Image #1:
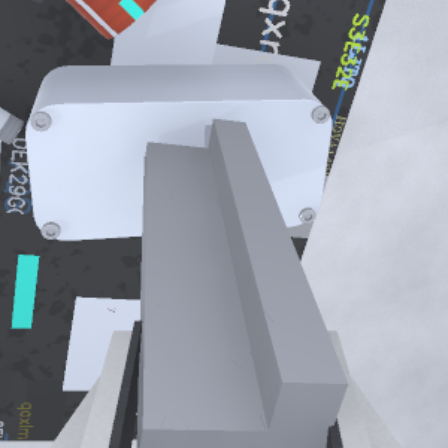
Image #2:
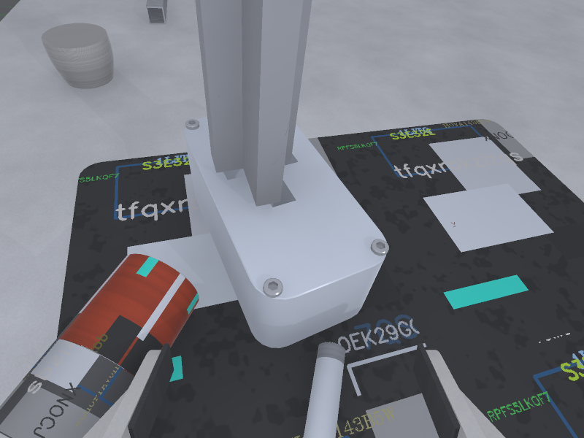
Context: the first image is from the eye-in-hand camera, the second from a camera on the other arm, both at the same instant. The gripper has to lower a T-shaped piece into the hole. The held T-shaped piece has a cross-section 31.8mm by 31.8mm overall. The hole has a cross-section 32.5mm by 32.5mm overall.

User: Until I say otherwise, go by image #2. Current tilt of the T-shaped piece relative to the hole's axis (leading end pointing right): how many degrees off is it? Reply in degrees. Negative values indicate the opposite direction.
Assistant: -1

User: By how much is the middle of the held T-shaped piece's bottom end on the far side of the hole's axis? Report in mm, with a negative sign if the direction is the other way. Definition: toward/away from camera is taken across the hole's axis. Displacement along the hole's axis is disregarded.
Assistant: -2

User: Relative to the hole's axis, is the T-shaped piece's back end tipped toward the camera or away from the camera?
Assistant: toward

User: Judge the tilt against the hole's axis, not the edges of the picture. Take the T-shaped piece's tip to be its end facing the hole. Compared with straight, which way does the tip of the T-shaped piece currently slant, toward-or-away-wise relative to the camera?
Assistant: Away from the camera

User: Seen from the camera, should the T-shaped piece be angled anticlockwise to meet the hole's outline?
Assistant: Yes

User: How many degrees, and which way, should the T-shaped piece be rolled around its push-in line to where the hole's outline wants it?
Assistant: 7° counterclockwise.

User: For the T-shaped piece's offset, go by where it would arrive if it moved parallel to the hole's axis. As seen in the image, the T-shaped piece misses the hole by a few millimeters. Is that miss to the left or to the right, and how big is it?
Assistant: To the left, 4 mm

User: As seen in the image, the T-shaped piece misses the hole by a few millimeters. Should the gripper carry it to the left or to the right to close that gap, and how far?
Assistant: To the right, 4 mm

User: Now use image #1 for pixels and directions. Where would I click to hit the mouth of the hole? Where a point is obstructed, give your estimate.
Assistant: [190, 167]

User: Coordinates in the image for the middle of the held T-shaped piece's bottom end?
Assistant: [191, 159]

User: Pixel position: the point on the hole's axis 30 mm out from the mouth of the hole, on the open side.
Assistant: [203, 213]

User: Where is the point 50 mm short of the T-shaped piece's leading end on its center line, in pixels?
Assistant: [204, 245]

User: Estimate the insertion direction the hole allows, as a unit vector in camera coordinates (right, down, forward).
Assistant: [-0.18, -0.41, 0.90]

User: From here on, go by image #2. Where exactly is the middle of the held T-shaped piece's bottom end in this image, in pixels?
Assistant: [257, 174]

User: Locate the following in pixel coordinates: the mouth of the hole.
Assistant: [268, 177]

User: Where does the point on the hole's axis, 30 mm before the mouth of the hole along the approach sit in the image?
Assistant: [270, 115]

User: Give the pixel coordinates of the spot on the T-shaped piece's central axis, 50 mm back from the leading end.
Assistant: [261, 57]

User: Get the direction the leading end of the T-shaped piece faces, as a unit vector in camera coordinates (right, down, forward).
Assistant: [-0.10, 0.61, 0.79]

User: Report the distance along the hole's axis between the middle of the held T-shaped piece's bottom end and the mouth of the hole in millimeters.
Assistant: 3 mm

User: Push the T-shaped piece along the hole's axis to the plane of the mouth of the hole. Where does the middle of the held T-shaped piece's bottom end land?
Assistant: [257, 180]

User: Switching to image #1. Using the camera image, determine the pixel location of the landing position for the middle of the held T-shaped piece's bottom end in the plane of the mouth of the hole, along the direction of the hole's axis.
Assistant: [190, 155]
